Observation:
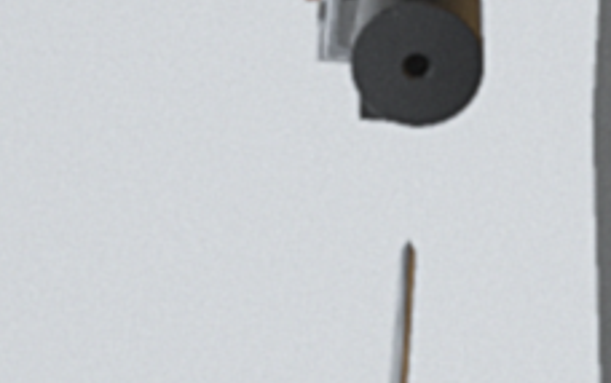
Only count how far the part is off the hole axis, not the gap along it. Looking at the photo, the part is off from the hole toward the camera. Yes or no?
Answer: No
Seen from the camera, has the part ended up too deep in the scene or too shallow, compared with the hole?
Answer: Too deep
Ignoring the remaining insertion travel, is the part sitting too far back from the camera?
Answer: Yes.
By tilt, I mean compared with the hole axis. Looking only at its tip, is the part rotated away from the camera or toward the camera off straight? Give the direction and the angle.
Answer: Toward the camera, 2°
